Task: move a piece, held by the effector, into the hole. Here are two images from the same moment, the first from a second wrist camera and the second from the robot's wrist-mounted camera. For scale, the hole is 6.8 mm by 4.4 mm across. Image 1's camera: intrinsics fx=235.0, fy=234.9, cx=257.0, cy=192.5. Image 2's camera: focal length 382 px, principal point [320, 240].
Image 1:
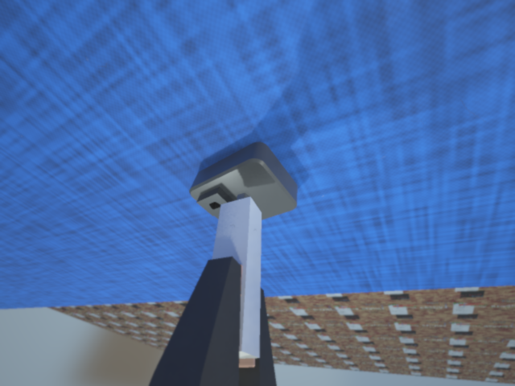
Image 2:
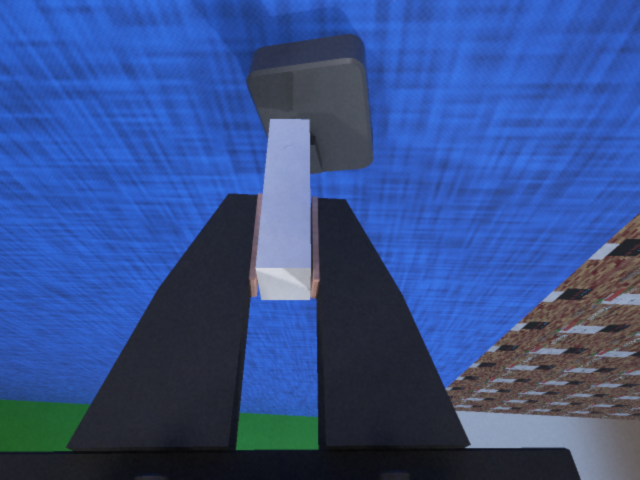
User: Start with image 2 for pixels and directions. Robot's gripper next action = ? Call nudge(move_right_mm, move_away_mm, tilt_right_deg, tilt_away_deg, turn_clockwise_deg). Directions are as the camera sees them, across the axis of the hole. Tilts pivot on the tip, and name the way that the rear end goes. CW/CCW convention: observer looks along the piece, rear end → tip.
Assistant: nudge(5.5, 17.6, -4, 6, -12)
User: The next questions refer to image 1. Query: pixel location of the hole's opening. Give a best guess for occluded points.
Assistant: [214, 205]
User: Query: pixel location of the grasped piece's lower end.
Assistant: [242, 195]
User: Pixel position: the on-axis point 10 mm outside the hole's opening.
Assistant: [209, 220]
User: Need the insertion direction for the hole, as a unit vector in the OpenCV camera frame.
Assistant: [0.14, -0.71, 0.68]
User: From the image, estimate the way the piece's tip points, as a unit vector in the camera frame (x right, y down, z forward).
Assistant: [0.02, -0.74, 0.67]
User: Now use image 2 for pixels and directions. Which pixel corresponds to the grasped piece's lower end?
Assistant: [291, 124]
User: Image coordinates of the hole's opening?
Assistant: [302, 161]
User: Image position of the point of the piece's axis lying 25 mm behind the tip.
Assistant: [289, 174]
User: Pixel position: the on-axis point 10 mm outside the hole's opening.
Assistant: [299, 181]
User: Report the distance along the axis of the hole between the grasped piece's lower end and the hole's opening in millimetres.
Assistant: 1 mm
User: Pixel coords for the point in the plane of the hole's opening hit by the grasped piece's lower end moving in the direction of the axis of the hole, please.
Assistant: [291, 122]
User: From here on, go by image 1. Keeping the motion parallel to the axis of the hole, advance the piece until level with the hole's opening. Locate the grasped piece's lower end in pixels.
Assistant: [243, 194]
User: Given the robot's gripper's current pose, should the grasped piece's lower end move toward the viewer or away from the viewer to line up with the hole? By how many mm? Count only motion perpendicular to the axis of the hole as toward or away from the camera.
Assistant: away, 14 mm
